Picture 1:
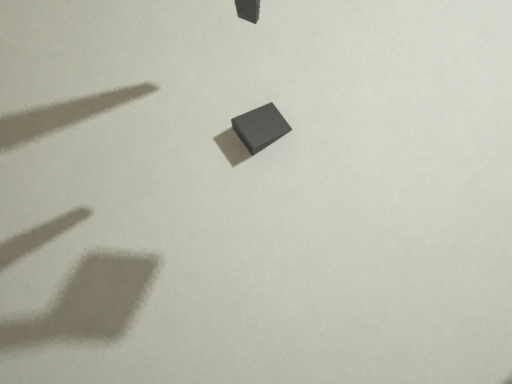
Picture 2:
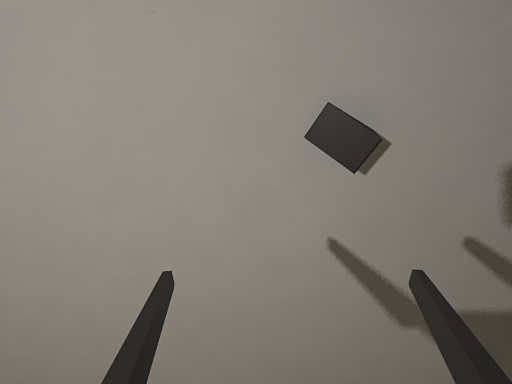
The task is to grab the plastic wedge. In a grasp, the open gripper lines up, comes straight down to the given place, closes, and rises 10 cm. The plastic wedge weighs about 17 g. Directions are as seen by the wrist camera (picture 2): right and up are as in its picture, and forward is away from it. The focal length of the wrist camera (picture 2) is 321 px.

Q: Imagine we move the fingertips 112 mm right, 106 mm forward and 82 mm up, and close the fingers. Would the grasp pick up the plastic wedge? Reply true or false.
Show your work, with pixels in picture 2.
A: Open fingertips: (356, 132) and (492, 130)
Their height above the table: 14 mm
Way in: a finger hits the plastic wedge at (356, 138).
Answer: false

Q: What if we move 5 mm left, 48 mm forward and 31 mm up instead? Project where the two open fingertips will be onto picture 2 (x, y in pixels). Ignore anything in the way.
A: (185, 202) and (360, 200)

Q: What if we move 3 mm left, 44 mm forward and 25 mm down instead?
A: (188, 301) and (367, 300)

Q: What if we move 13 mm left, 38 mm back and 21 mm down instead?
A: (100, 375) and (428, 377)

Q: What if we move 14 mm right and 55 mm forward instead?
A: (219, 253) and (389, 251)
